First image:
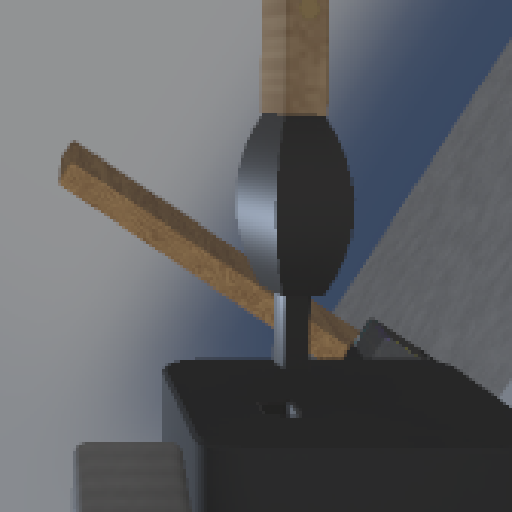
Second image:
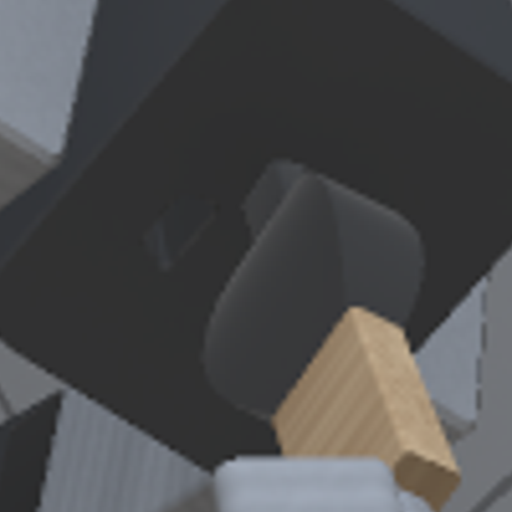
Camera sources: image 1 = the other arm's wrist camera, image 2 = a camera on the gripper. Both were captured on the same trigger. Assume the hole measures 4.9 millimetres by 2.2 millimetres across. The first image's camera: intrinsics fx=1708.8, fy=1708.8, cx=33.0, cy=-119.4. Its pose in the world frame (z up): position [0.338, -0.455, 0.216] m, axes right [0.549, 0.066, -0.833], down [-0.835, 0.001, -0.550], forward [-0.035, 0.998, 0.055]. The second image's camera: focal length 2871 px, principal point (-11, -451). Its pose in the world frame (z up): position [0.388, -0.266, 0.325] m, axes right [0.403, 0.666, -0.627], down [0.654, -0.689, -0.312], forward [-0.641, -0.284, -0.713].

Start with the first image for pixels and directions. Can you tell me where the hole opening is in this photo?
(278, 407)
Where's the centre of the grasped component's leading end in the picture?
(290, 365)
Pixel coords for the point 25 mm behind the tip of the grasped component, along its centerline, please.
(294, 30)
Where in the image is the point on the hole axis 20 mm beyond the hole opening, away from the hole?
(275, 124)
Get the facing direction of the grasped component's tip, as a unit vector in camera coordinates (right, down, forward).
[-0.03, 0.99, -0.12]
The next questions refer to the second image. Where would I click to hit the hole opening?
(177, 228)
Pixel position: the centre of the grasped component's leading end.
(270, 188)
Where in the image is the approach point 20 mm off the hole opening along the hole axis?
(219, 437)
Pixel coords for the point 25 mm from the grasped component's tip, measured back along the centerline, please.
(364, 452)
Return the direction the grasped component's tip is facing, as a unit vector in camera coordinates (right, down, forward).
[-0.09, -0.30, 0.95]
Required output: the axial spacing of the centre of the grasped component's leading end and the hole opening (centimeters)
0.2 cm
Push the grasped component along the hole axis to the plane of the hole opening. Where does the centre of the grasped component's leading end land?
(265, 171)
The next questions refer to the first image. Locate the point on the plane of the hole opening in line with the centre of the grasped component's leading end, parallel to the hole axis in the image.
(290, 390)
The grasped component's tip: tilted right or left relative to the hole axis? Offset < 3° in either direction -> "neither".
neither
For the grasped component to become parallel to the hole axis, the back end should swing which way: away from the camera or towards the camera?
towards
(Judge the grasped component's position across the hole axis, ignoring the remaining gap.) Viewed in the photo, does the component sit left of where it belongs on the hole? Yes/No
No
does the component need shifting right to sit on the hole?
no
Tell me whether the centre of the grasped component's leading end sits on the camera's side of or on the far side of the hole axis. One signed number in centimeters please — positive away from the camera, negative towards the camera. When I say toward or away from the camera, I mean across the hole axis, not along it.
0.6
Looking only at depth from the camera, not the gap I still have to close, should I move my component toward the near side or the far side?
Toward the near side.
